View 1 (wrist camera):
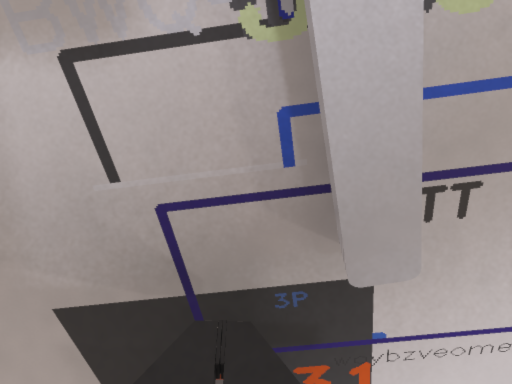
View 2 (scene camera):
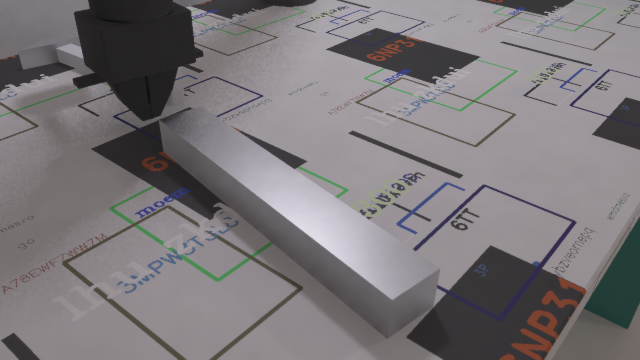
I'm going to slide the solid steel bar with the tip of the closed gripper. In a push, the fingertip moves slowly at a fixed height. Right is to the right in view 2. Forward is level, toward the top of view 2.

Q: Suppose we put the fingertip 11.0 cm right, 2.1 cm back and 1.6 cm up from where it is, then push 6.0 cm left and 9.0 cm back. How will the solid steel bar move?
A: It slides, and turns counterclockwise by about 25° (seen from above).
